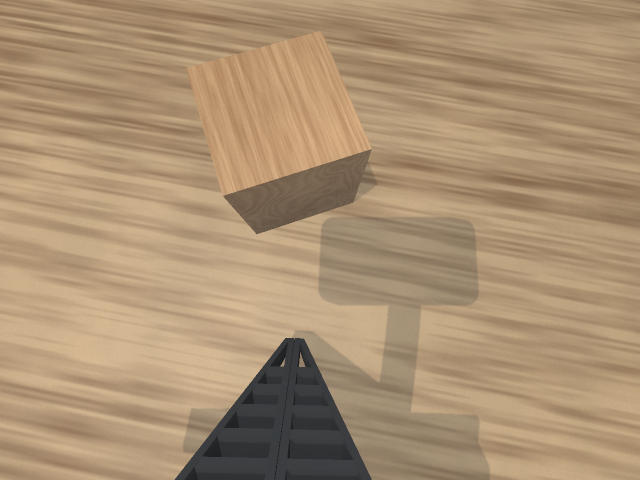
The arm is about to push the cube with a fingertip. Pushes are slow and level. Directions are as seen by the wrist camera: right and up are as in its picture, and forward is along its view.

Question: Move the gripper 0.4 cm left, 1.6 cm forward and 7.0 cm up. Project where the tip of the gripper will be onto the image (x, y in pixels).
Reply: (288, 191)

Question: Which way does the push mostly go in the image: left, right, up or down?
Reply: up

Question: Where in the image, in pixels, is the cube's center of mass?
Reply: (284, 147)

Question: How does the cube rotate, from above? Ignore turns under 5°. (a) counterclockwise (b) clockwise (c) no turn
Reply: c

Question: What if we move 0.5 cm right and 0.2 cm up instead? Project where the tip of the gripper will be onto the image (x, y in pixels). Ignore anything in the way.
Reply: (305, 337)

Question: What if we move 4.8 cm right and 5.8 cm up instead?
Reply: (402, 212)

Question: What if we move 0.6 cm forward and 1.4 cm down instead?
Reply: (296, 367)
